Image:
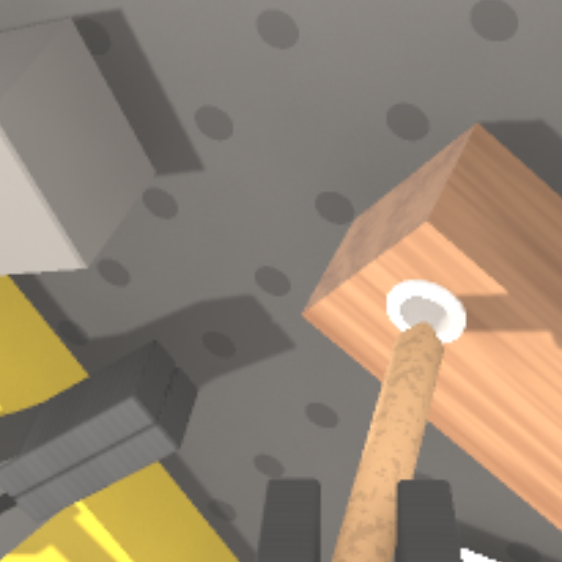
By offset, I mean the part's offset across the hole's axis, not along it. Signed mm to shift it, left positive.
0.8 mm
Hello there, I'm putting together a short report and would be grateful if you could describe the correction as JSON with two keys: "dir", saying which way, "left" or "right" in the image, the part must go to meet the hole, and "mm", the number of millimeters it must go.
{"dir": "left", "mm": 0.8}
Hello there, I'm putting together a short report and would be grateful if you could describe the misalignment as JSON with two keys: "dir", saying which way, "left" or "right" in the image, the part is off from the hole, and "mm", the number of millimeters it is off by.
{"dir": "right", "mm": 0.8}
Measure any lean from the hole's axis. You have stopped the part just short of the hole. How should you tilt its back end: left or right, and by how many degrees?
Left, 6.8°
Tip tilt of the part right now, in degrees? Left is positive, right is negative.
+6.8°
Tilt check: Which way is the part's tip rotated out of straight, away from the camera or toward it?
The tip is rotated 8.6° away from the camera.
